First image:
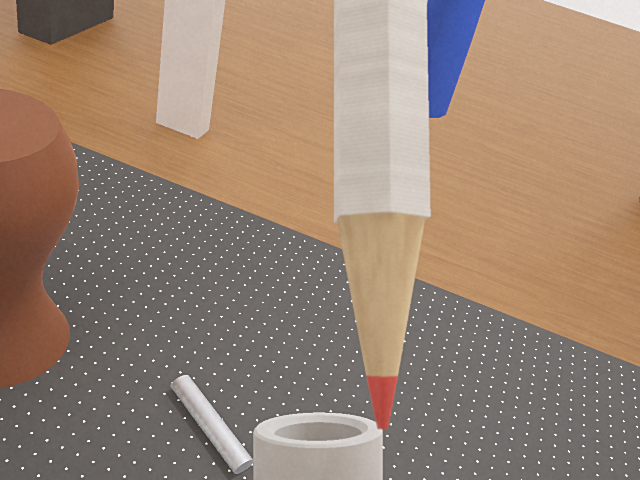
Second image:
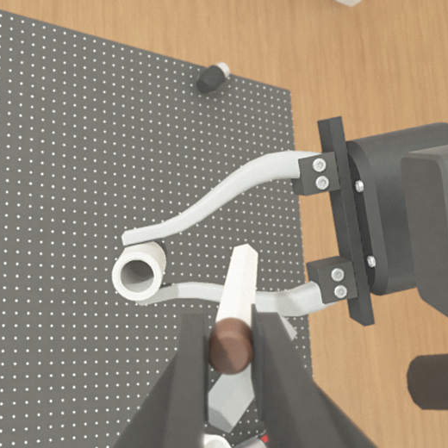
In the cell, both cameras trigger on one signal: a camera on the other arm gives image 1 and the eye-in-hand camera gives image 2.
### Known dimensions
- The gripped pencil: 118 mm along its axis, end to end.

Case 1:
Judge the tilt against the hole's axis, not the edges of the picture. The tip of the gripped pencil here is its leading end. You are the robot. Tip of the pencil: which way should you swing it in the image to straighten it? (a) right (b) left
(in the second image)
b

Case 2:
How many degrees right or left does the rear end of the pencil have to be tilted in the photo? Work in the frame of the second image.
6° right.

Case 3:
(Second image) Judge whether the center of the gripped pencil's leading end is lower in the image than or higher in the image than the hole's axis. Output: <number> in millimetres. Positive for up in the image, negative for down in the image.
15.4

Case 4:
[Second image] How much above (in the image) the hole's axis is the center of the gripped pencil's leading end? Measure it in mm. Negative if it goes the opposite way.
15.4

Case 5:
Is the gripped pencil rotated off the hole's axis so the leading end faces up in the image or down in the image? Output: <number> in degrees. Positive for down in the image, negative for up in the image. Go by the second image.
-1

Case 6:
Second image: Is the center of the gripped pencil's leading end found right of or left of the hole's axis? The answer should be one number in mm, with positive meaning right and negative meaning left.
44.7

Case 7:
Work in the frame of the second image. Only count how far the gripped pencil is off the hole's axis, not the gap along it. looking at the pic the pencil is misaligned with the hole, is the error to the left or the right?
to the right

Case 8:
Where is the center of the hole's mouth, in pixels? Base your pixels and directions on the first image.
[318, 427]

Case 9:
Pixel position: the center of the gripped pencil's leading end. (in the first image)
[382, 428]

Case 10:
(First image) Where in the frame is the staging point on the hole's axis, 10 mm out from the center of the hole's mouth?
[318, 365]

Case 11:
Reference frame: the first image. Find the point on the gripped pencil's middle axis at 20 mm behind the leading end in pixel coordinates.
[380, 217]

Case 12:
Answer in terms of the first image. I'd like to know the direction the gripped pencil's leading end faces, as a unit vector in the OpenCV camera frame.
[0.00, 0.99, -0.13]

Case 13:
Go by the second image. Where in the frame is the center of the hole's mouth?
[136, 276]

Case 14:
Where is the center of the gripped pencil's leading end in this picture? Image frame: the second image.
[246, 246]

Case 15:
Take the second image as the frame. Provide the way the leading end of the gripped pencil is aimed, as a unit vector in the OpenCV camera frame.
[0.13, -0.17, 0.98]

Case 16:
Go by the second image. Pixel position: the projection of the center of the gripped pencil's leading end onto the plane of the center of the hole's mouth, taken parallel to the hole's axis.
[244, 241]

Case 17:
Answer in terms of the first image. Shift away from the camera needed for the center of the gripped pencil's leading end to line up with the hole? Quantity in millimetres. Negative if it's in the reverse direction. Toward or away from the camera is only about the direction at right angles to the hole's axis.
46.7

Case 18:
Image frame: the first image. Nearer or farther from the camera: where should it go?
farther
